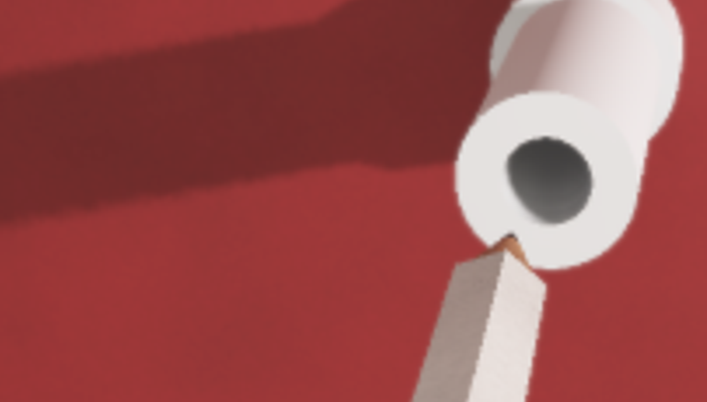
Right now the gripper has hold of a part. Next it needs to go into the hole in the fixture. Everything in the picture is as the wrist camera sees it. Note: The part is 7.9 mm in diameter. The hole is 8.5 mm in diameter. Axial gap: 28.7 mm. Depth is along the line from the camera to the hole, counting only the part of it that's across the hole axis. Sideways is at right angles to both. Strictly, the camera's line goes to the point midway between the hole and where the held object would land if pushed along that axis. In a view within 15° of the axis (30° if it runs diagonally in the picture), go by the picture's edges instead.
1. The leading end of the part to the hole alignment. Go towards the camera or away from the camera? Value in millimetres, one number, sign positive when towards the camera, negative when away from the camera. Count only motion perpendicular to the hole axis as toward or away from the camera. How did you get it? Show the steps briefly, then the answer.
Leading end at (511, 236), hole at (547, 181)
Gap along the axis ≈ 28.7 mm
Pushed straight in, it lands at (544, 146)
Its miss has a component of 32.2 px towards the camera
Scale that way ≈ 10.47 px/mm
Offset = 32.2 / 10.47 = 3.1 mm
Answer: -3.1
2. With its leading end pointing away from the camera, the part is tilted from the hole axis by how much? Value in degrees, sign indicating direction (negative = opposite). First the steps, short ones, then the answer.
Leading end at (511, 236)
30 mm back along its center line: (480, 360)
If it were straight, that would be at (465, 363)
The difference has a component of 8.0 px towards the camera
At about 13.63 px/mm, that's 8.0 / 13.63 = 0.6 mm
Its back end leans asin(0.6 / 30) = 1° that way, so its leading end points away from the camera
Answer: 1
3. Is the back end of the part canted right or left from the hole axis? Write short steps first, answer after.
Leading end at (511, 236)
30 mm back along its center line: (480, 360)
If it were straight, that would be at (465, 363)
The difference has a component of 12.9 px right
At about 14.77 px/mm, that's 12.9 / 14.77 = 0.9 mm
Its back end leans asin(0.9 / 30) = 2° that way, so its leading end points left
Answer: Right
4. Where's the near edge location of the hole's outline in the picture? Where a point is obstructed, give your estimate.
(561, 139)
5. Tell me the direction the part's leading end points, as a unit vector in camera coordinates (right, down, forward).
[-0.03, -0.37, 0.93]
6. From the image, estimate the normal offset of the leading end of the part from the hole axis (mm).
3.3 mm
